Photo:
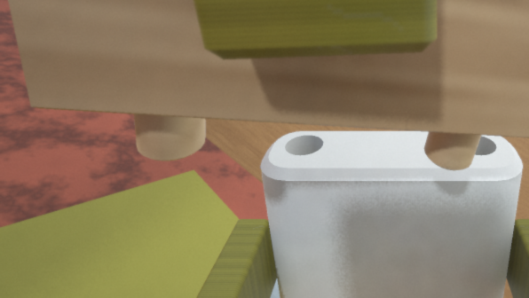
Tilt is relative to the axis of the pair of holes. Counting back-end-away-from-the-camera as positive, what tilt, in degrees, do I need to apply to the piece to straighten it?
4 degrees

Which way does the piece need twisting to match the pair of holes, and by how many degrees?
Clockwise, 11°

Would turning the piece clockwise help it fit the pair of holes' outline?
Yes.

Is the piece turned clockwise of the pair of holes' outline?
No.

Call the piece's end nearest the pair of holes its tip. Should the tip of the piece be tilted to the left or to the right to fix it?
The tip should be tilted to the right.

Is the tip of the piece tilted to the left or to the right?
The tip is tilted to the left.

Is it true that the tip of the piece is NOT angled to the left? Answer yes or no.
no

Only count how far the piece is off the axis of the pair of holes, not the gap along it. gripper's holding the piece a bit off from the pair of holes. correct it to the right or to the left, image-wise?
to the right

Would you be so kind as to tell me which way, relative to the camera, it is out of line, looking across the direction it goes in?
Toward the camera

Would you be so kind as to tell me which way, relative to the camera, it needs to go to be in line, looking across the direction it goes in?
Away from the camera

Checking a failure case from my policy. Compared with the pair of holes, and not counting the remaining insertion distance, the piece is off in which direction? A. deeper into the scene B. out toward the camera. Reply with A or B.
B
